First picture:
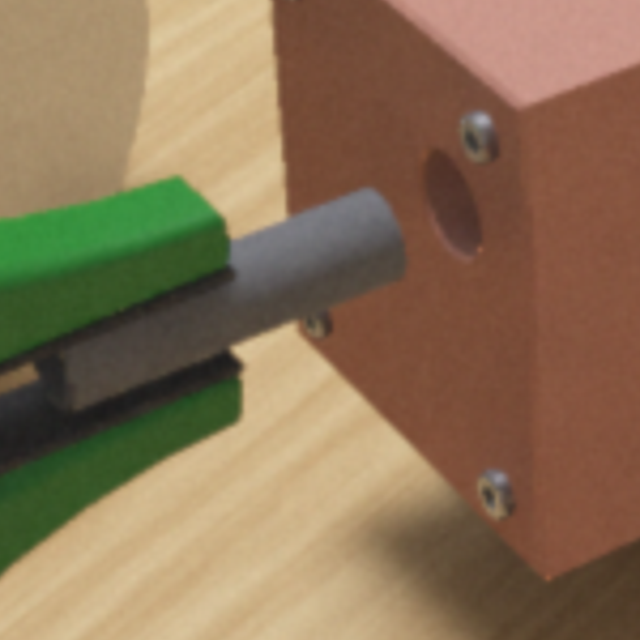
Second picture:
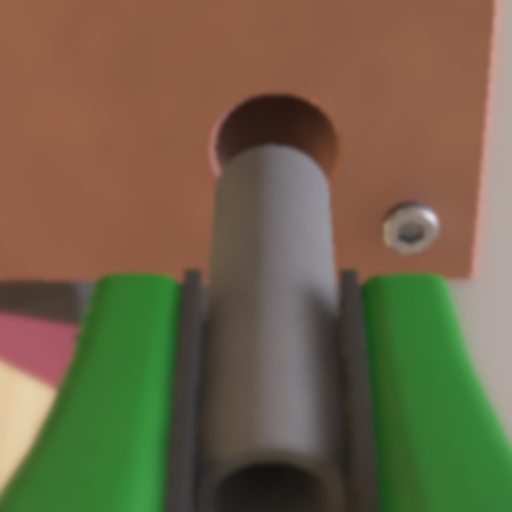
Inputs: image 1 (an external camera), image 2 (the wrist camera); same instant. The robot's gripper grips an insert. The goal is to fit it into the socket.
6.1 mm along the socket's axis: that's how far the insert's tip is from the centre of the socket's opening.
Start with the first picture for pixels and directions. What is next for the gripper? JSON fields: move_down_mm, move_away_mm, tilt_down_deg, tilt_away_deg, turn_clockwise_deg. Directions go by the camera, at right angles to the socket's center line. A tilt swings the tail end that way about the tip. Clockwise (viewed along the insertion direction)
{"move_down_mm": -0.3, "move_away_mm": -0.2, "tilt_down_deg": 0, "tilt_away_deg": 0, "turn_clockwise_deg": 0}
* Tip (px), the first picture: [381, 234]
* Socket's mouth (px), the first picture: [449, 204]
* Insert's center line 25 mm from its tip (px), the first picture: [89, 349]
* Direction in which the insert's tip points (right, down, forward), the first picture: [0.83, -0.28, 0.48]
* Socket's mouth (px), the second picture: [276, 151]
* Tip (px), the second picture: [271, 196]
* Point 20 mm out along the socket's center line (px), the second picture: [278, 322]
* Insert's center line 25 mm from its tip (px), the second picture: [271, 455]
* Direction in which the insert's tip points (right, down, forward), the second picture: [0.00, -0.43, 0.90]
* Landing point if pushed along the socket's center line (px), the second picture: [271, 150]
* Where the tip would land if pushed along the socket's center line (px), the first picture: [449, 208]
